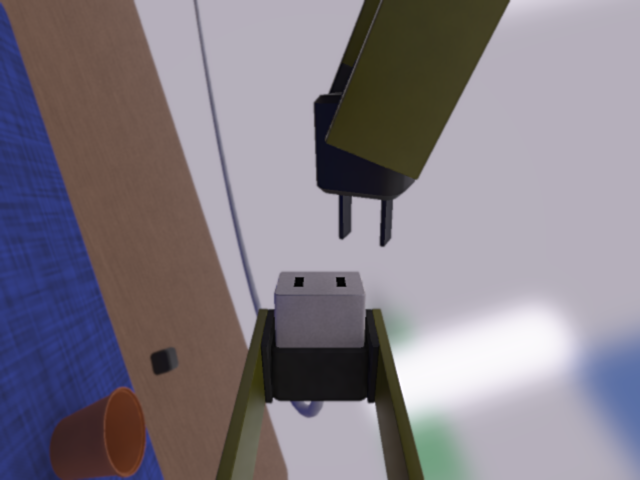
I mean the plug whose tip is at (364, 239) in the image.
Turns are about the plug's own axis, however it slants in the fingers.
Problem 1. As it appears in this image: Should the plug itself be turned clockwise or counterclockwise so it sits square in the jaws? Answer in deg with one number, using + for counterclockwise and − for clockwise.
31
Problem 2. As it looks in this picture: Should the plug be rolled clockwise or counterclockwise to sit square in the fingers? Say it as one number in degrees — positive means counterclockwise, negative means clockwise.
31
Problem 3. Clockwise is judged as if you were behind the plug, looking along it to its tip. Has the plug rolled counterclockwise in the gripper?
No
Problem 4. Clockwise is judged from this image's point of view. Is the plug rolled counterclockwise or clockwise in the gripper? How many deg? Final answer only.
Clockwise, 31°
